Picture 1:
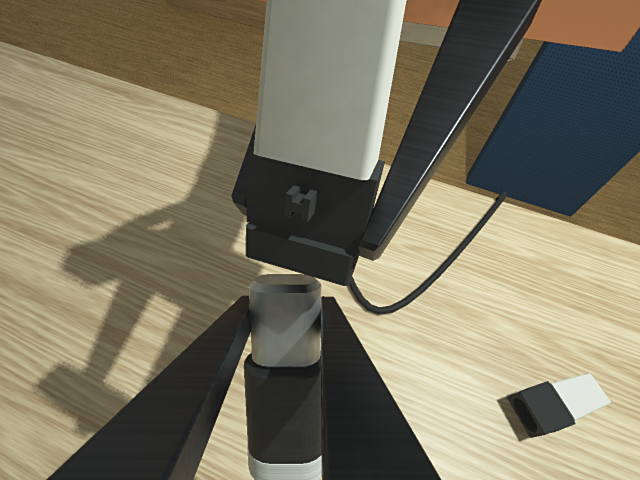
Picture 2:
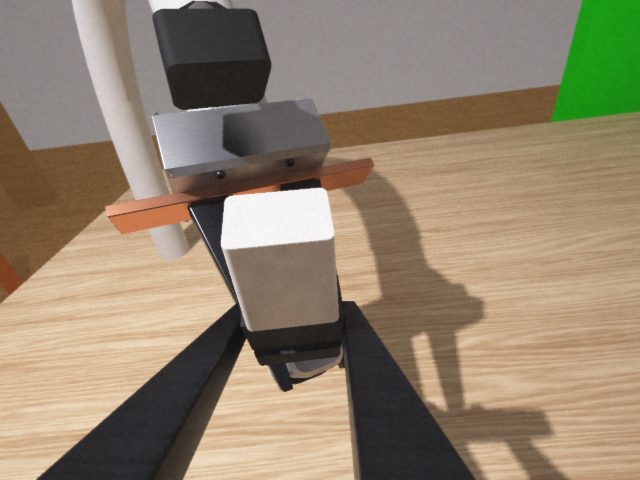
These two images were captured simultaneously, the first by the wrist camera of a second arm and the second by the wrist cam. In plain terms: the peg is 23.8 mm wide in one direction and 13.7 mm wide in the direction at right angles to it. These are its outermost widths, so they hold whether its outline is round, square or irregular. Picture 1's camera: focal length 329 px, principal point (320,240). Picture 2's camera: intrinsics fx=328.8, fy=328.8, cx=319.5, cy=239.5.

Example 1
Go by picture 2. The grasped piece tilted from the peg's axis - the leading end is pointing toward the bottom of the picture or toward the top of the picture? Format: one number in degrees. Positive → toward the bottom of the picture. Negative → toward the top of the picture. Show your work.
Leading end at (298,335)
50 mm back along its center line: (285,261)
If it were straight, that would be at (330,311)
The difference has a component of 50.8 px toward the top of the picture
At about 3.88 px/mm, that's 50.8 / 3.88 = 13.1 mm
Its rear end leans asin(13.1 / 50) = 15° that way, so its leading end points toward the bottom of the picture
Answer: 15

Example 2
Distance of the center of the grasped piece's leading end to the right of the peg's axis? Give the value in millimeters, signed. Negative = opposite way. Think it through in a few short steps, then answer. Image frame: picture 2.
Leading end at (298,335), peg at (317,355)
Gap along the axis ≈ 11.7 mm
Pushed straight on, it lands at (293,338)
Its miss has a component of 24.0 px left
Scale that way ≈ 2.39 px/mm
Offset = 24.0 / 2.39 = 10.0 mm
Answer: -10.0

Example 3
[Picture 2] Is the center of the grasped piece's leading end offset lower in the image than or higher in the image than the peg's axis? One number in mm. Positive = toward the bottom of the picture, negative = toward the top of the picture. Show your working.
Leading end at (298,335), peg at (317,355)
Gap along the axis ≈ 11.7 mm
Pushed straight on, it lands at (293,338)
Its miss has a component of 16.0 px toward the top of the picture
Scale that way ≈ 2.55 px/mm
Offset = 16.0 / 2.55 = 6.3 mm
Answer: -6.3

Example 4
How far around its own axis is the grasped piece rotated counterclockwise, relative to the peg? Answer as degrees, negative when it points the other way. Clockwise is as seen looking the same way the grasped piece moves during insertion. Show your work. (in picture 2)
Across its leading end, its midline runs from (258,340) to (336,331)
Matched to the peg, that would run from (260,350) to (334,321)
So it's rolled about 15° clockwise
Answer: -15

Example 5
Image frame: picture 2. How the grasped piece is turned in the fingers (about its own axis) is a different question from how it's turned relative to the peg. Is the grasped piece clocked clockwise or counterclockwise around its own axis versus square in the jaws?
Counterclockwise
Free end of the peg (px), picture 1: (285,279)
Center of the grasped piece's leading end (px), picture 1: (306,253)
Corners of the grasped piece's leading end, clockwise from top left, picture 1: (272,224), (361,249), (348,288), (243,257)
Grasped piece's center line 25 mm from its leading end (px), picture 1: (316,172)
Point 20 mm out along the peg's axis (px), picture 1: (284,218)
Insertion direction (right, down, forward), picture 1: [-0.01, 0.97, 0.24]
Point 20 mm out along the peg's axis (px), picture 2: (329,351)
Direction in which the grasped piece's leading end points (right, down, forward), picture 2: [0.02, 0.61, 0.79]
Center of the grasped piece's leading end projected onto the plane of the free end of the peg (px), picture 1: (306,290)
